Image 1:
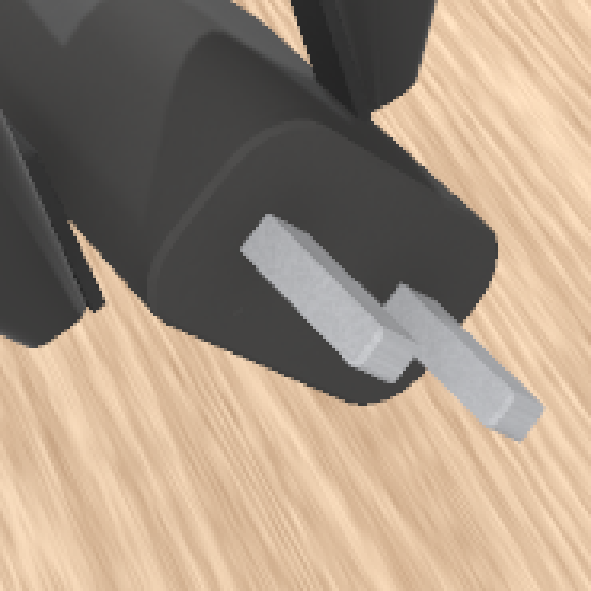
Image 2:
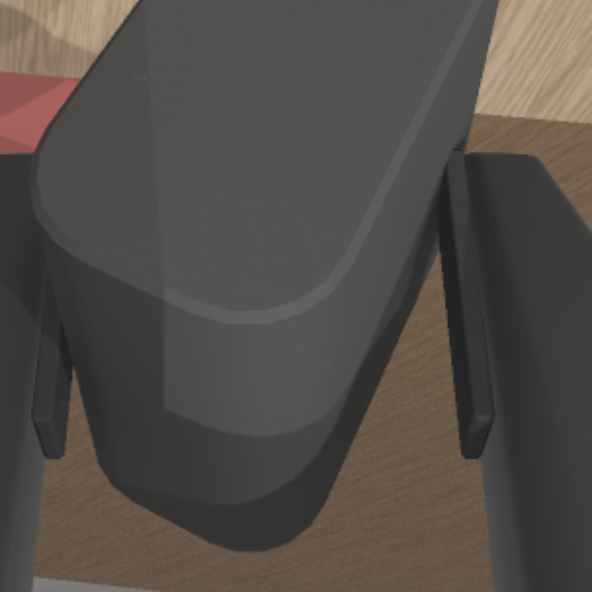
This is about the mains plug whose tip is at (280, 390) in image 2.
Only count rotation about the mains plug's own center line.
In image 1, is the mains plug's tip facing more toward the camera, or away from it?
toward
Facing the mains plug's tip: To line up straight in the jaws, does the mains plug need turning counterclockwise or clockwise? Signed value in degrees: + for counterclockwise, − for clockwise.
-26.5
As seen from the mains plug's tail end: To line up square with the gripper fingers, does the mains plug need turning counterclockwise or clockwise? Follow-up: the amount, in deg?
counterclockwise, 26.5°
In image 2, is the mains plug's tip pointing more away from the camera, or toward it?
away
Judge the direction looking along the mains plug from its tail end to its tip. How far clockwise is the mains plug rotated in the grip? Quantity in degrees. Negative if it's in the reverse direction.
26.5
